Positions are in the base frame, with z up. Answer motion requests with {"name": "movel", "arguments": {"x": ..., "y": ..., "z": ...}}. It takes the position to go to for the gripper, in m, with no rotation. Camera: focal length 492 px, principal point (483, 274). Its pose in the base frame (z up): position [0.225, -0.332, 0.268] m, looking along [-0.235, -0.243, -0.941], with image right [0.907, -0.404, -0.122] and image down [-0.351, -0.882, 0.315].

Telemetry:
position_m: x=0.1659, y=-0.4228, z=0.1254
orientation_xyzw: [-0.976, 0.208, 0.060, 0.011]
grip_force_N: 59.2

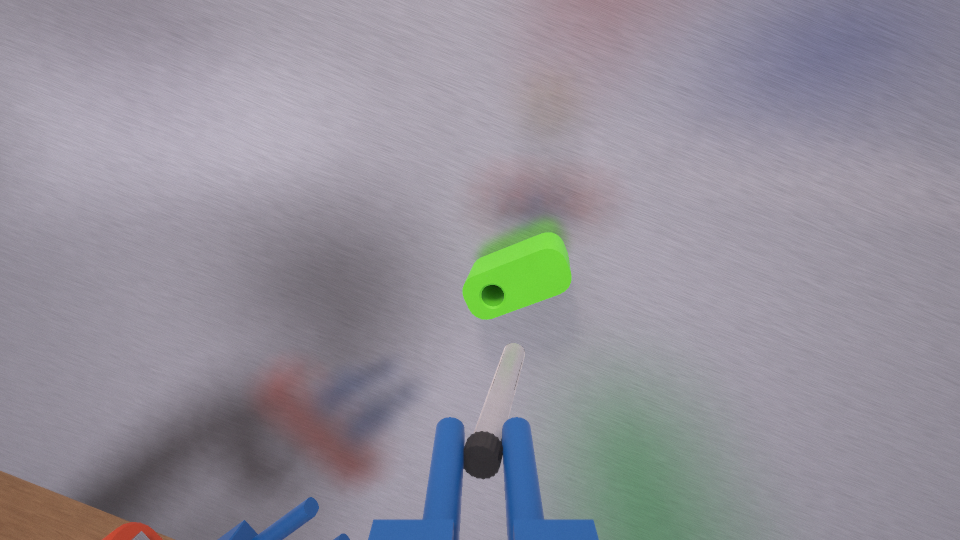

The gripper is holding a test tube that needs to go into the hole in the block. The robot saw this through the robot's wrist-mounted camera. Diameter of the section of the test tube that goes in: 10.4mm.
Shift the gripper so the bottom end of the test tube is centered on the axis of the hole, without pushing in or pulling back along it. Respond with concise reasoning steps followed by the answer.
Now at x=0.1659, y=-0.4228, z=0.1254
Move by x=-0.0136, y=0.0105, z=0.0000
x: 0.1659 - 0.0136 = 0.1523
y: -0.4228 + 0.0105 = -0.4123
z: 0.1254 + 0.0000 = 0.1254
Answer: {"name": "movel", "arguments": {"x": 0.1523, "y": -0.4123, "z": 0.1254}}

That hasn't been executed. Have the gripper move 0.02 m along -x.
{"name": "movel", "arguments": {"x": 0.1459, "y": -0.4228, "z": 0.1254}}
